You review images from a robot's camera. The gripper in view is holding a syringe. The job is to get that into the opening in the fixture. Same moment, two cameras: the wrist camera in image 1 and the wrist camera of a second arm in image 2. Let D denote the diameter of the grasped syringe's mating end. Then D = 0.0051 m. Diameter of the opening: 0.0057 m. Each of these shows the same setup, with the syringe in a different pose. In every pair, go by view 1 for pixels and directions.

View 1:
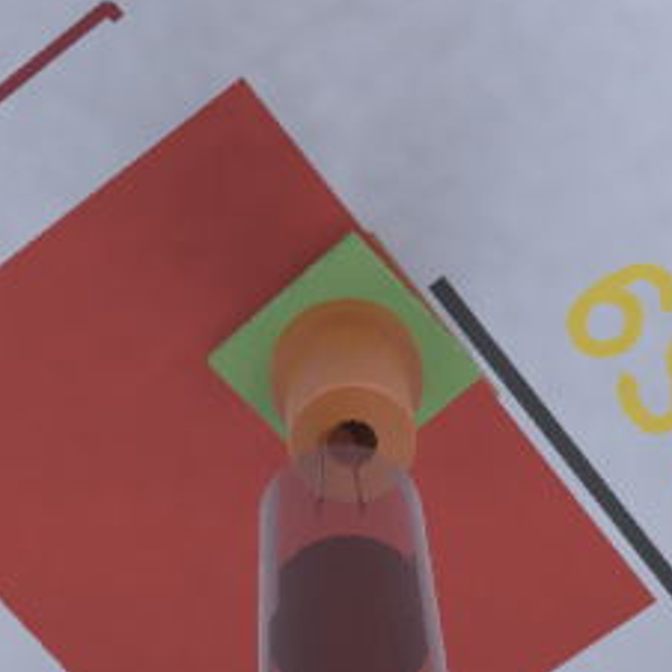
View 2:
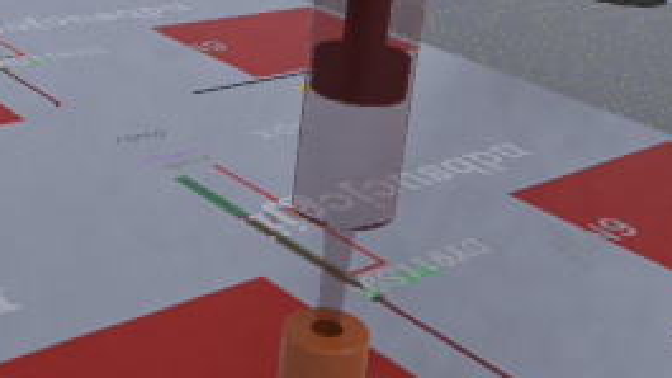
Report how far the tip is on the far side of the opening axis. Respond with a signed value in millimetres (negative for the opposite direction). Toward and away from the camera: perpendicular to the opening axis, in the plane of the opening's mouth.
-0.6
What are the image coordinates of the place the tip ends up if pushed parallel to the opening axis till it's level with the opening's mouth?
[335, 440]
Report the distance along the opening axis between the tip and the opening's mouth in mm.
0.8 mm

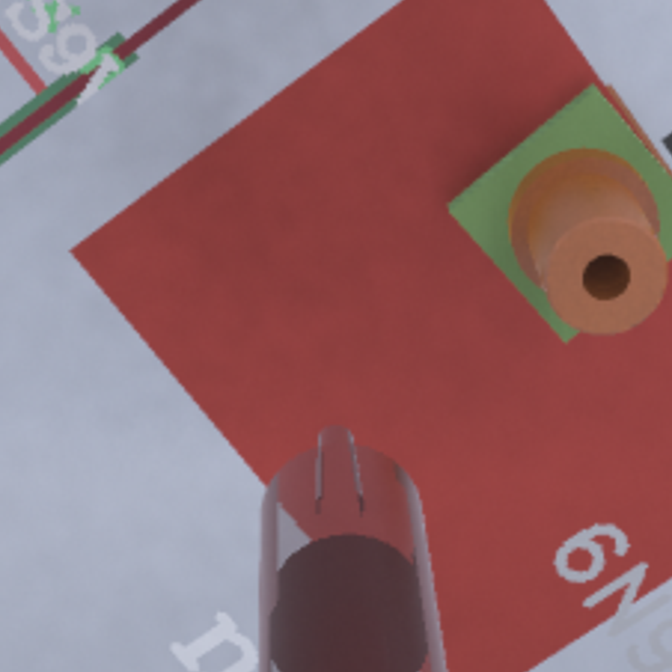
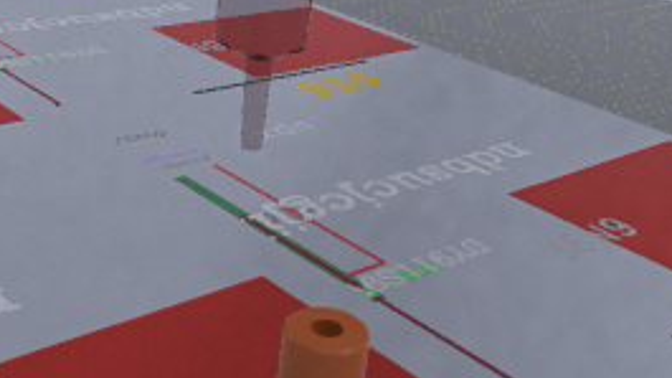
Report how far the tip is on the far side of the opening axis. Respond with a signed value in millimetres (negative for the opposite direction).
4.3
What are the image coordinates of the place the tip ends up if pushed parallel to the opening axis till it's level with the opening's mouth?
[331, 381]
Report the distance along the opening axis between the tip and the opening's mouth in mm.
18.9 mm

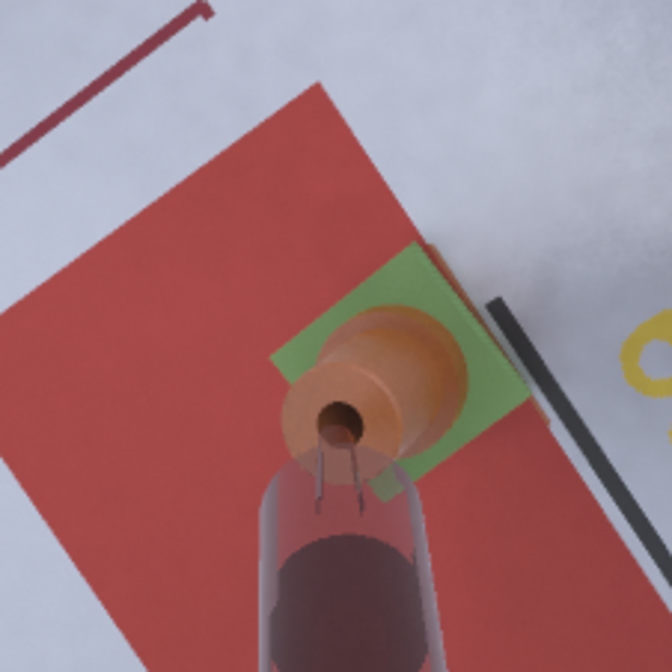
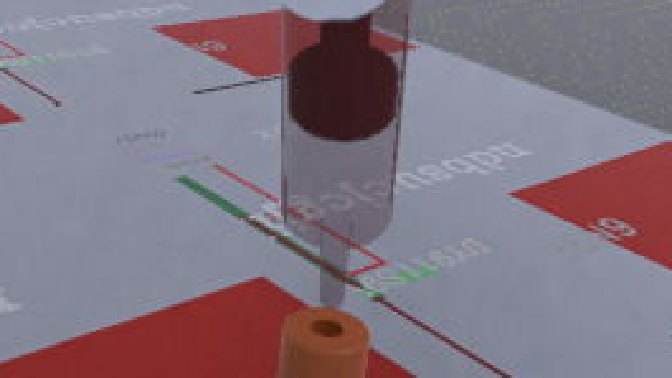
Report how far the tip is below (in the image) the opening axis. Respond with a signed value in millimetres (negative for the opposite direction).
0.1
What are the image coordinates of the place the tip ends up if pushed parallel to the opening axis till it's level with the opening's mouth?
[352, 427]
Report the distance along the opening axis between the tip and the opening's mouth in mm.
6.3 mm

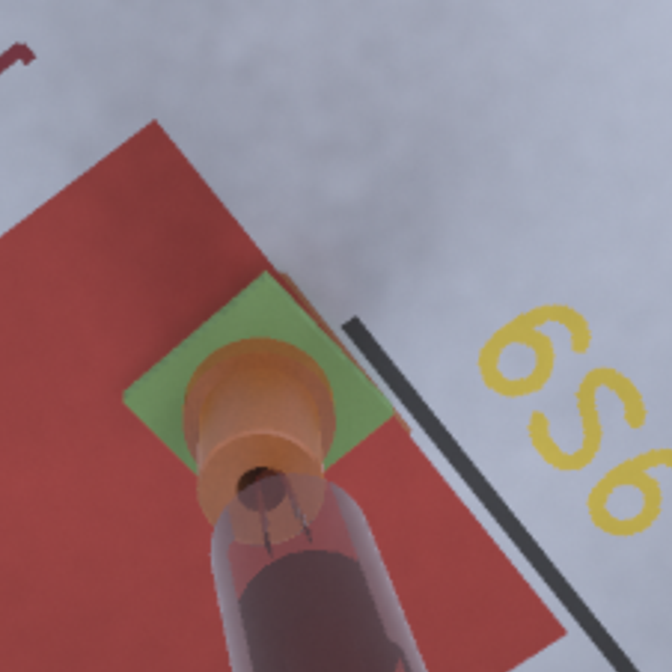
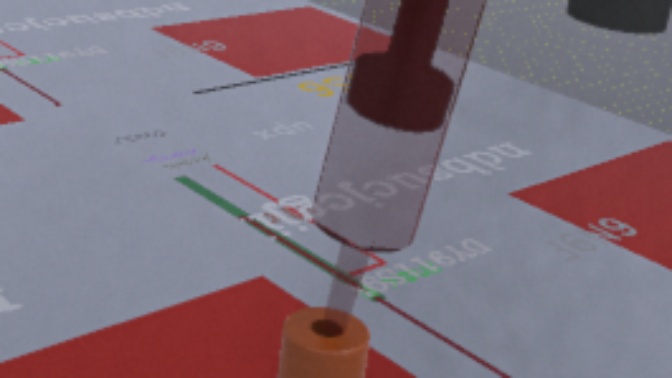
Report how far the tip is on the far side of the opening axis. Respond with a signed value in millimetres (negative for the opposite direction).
-0.8
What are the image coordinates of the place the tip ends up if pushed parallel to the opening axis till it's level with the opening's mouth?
[271, 482]
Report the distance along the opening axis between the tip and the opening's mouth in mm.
0.7 mm

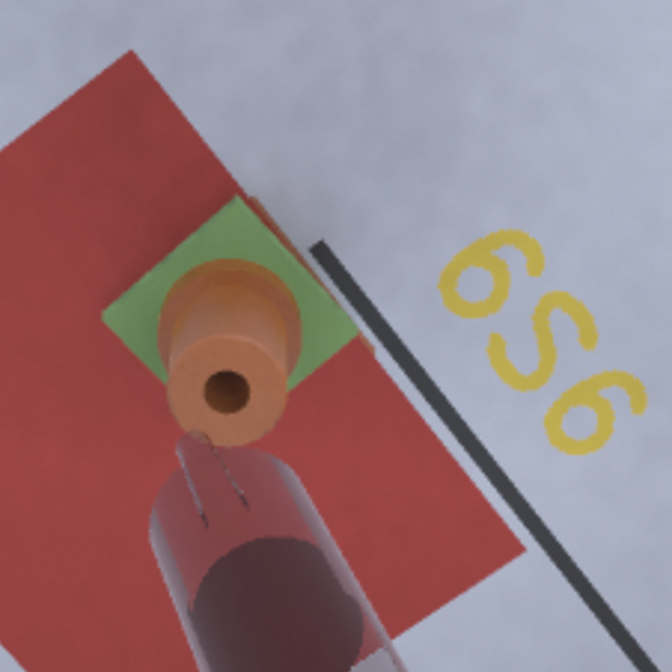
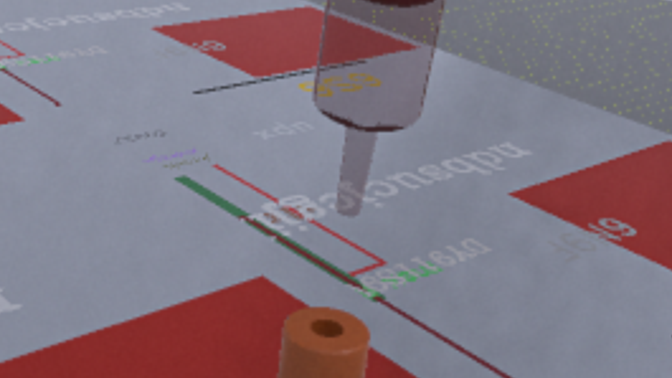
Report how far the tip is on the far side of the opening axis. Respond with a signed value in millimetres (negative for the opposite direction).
-1.3
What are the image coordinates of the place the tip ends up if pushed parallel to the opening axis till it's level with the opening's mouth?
[199, 380]
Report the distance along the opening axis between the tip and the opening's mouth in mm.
20.7 mm
